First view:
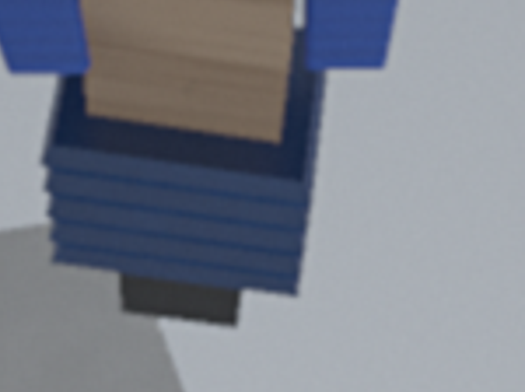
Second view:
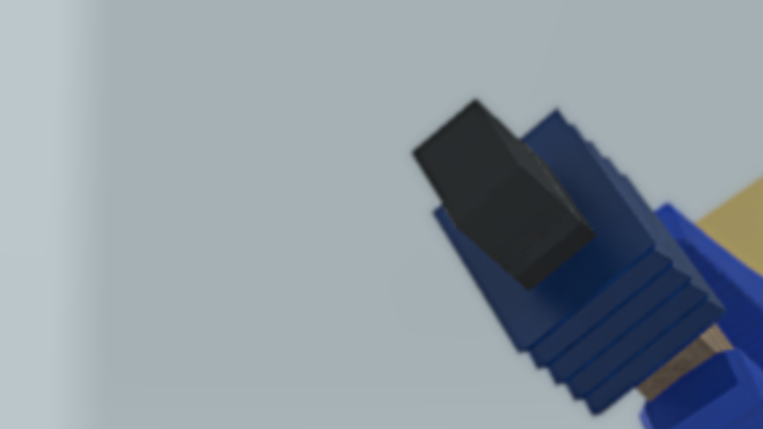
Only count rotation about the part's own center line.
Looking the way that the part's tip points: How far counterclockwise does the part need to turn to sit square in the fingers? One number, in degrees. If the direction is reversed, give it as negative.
+7.7

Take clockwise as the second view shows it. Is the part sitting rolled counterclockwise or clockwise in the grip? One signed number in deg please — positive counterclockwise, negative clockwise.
+7.7
